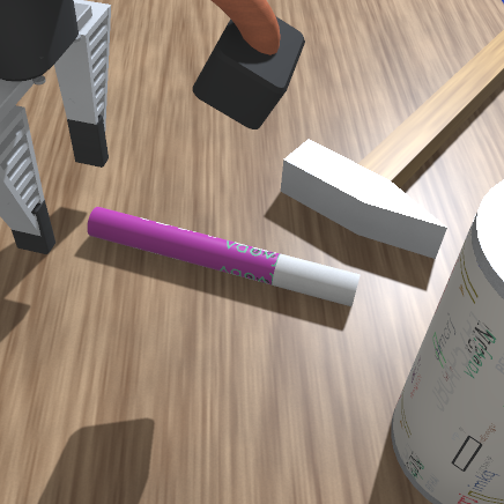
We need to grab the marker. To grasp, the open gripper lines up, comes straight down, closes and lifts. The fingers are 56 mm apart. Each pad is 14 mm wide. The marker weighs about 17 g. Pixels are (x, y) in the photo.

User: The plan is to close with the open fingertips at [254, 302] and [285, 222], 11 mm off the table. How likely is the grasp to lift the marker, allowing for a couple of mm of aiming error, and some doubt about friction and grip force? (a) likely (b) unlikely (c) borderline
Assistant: c
